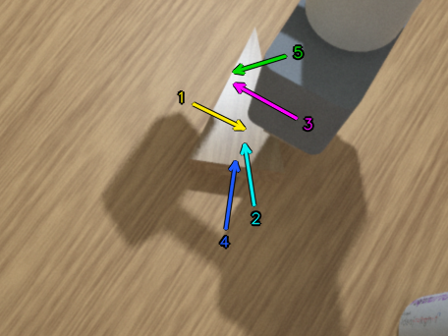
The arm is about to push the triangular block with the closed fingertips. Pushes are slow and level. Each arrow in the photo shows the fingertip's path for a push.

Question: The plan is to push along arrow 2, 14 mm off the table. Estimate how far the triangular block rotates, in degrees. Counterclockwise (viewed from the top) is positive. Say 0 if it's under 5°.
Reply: 0
